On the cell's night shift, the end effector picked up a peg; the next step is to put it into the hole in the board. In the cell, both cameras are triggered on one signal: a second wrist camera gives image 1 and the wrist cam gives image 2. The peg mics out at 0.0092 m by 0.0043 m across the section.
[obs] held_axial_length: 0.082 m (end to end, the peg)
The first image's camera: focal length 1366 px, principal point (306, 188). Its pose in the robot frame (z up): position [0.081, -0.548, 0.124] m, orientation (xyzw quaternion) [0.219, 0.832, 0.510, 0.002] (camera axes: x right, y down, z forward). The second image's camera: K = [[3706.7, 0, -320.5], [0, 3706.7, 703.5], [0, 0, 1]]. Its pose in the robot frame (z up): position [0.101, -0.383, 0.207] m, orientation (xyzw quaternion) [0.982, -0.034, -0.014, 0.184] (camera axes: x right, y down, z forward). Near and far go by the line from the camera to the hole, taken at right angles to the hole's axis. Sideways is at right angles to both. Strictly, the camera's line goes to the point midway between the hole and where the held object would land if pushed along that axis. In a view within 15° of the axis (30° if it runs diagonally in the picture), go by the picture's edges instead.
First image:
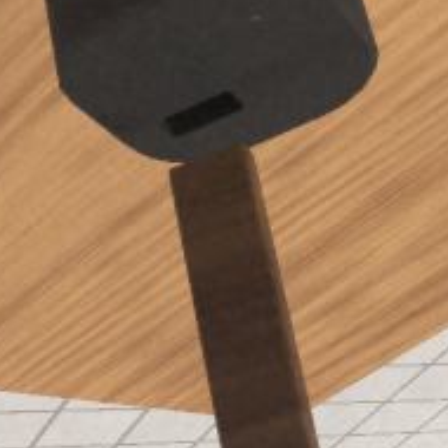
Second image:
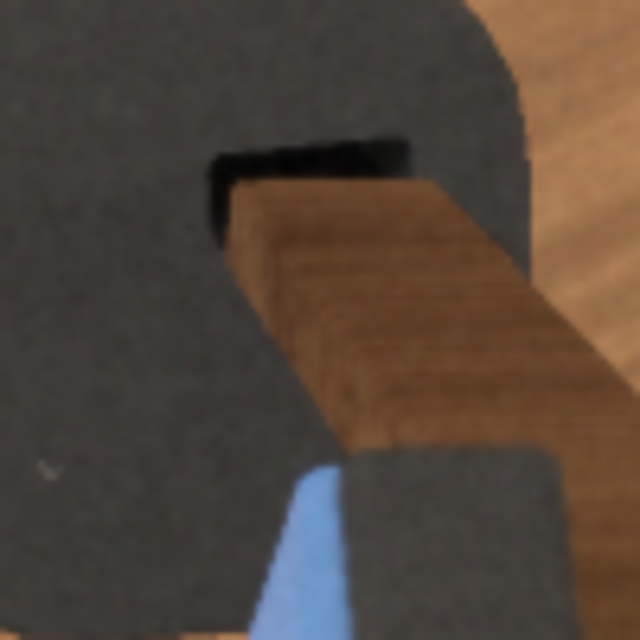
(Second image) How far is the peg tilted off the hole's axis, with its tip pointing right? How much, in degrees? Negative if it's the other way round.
-2

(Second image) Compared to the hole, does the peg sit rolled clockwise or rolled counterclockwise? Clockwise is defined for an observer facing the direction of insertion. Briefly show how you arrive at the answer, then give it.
Across its tip, its midline runs from (228, 230) to (437, 225)
Matched to the hole, that would run from (228, 238) to (437, 217)
So it's rolled about 5° clockwise
So: Clockwise

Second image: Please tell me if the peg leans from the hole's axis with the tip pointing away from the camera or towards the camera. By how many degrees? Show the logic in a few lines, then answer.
If it were straight, the peg would be seen about 17° from end-on
It's seen about 16° from end-on
Its rear end leans 17 - 16 = 1° towards the camera, so its tip points away from the camera
So: 1° away

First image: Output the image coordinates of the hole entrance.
(200, 115)

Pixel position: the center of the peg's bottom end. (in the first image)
(211, 163)

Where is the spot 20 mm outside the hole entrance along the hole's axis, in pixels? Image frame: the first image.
(235, 270)

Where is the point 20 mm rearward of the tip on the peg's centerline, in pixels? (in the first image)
(245, 328)

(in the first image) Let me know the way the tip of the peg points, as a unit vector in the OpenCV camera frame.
[-0.21, -0.87, 0.45]

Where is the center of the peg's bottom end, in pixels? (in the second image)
(333, 228)

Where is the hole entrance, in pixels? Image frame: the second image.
(311, 194)

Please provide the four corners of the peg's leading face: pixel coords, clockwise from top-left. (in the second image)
(230, 181), (440, 177), (435, 274), (227, 278)

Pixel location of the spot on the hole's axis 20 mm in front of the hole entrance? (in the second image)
(381, 309)

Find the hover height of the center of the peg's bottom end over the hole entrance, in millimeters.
6.5

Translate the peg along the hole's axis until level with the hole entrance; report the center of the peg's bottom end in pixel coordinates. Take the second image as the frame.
(311, 193)

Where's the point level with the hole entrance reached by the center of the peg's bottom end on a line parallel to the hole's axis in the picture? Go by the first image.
(200, 115)

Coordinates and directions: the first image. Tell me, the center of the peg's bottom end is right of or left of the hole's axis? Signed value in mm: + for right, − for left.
0.0

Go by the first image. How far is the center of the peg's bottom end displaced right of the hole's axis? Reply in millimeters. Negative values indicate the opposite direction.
0.0
